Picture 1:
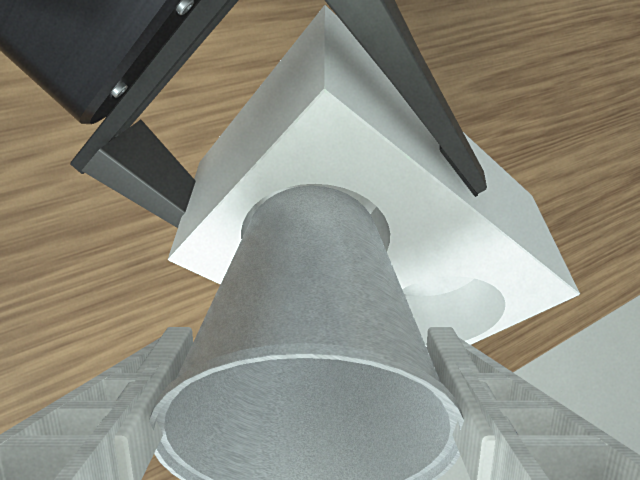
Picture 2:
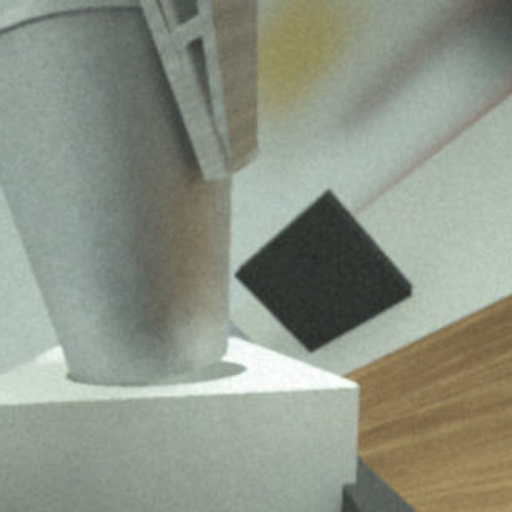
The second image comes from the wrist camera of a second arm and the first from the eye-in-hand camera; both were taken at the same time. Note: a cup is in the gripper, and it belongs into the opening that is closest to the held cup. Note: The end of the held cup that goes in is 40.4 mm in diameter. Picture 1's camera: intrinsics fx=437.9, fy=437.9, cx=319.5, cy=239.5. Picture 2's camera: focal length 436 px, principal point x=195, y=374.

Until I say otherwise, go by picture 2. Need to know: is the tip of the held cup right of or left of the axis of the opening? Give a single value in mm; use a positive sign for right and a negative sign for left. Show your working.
Tip at x=150, y=360, opening at x=158, y=369
Gap along the axis ≈ 3.0 mm
Pushed straight in, it lands at x=151, y=371
Its miss has a component of 7.1 px left
Scale that way ≈ 3.8 px/mm
Offset = 7.1 / 3.8 = 1.9 mm
So: -1.9
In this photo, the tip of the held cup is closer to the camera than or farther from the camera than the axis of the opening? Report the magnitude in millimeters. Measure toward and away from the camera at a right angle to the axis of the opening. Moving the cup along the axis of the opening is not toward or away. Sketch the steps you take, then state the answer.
Picture 2: tip at x=150, y=360, opening at x=158, y=369
Picture 1: tip at x=312, y=241, opening at x=315, y=241
Let g be the gap along the axis, d the offset away from picture 2's camera, and s the offset to the right in picture 2
s ≈ -1.9 mm
In picture 2 it looks 2.5 mm out along the axis: 0.99 g + 0.15 d = 2.5
In picture 1 it looks -1.0 mm across the axis (right is positive): 0.77 d - 0.64 s = -1.0
Solving: g = 3.0 mm, d = -2.9 mm
So: Closer, 2.9 mm
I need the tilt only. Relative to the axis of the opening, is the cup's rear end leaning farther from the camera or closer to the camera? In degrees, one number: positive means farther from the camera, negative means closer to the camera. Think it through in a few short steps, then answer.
If it were straight, the cup would be seen about 83° from end-on
It's seen about 78° from end-on
Its rear end leans 83 - 78 = 5° closer to the camera, so its tip points farther from the camera
So: -5
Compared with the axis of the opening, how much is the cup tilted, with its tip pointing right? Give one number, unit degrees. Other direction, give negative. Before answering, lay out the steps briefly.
Tip at x=150, y=360
50 mm back along its center line: x=116, y=150
If it were straight, that would be at x=141, y=154
The difference has a component of 24.3 px left
At about 4.29 px/mm, that's 24.3 / 4.29 = 5.7 mm
Its rear end leans asin(5.7 / 50) = 7° that way, so its tip points right
So: 7
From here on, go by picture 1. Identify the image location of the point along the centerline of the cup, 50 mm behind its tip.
x=309, y=381
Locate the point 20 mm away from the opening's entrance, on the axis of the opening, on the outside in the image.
x=314, y=291
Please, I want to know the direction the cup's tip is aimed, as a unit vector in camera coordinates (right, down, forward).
[0.00, -0.62, 0.78]
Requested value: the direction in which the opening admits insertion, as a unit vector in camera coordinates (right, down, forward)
[0.01, -0.73, 0.69]
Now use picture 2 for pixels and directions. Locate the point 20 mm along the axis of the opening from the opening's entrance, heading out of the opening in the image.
x=154, y=293
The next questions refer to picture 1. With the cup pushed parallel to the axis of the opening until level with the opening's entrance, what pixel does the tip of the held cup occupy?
x=312, y=234
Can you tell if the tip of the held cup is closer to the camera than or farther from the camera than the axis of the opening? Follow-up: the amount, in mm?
Closer, 3.3 mm
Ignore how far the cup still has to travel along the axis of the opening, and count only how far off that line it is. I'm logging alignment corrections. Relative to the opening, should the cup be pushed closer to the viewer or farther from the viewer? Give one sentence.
It should be pushed farther from the viewer.
